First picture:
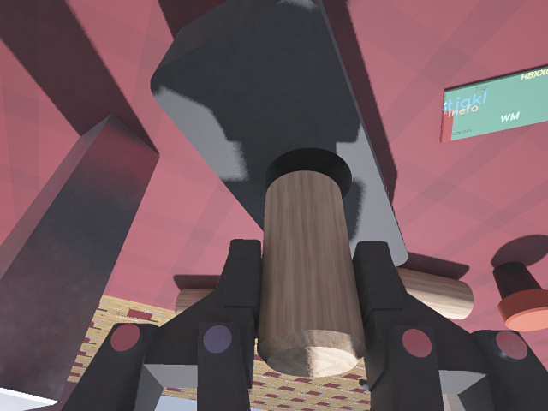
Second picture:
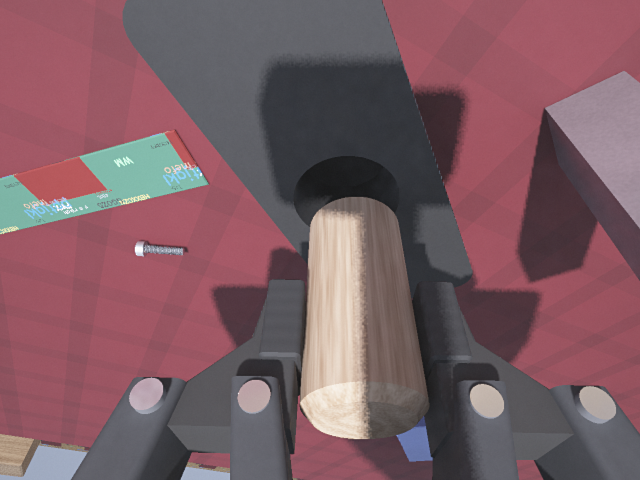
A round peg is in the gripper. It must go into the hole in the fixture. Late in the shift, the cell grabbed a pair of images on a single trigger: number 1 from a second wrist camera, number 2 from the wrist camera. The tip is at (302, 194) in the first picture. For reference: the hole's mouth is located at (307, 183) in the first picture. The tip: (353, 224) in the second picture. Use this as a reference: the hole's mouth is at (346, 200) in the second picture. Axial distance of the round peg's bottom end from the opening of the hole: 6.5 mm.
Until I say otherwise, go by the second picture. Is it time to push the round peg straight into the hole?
No. Move the round peg 2.0 mm toward the viewer. Then push it straight in.
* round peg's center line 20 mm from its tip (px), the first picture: (305, 254)
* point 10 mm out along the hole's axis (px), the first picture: (309, 208)
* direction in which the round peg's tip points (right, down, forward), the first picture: [0.02, -0.73, 0.69]
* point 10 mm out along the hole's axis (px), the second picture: (347, 229)
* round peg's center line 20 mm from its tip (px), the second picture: (357, 294)
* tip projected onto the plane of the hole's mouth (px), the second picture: (352, 206)
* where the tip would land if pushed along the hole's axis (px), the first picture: (302, 178)
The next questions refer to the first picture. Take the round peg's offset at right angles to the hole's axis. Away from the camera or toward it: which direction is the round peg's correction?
Away from the camera.
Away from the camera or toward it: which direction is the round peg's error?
Toward the camera.
